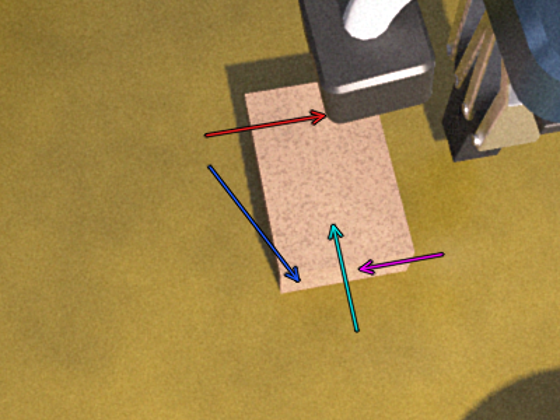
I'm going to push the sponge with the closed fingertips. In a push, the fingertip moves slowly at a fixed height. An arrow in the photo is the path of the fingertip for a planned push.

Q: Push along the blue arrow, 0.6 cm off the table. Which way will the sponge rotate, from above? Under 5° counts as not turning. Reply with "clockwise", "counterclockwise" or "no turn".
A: counterclockwise
